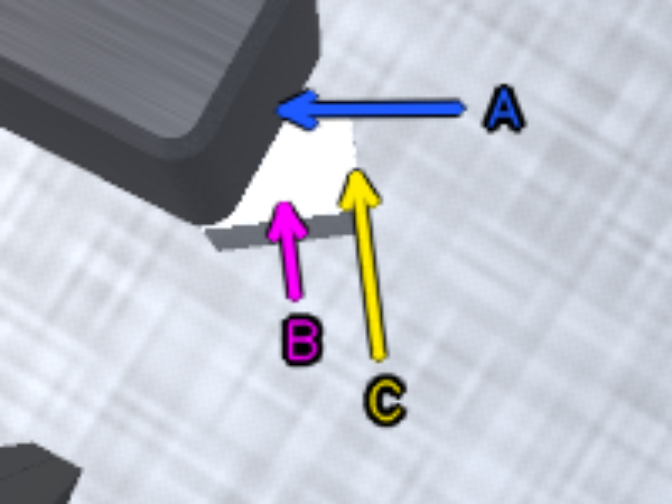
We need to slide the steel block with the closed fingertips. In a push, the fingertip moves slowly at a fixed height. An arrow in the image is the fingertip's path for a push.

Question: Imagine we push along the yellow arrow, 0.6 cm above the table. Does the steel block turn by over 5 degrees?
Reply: Yes.
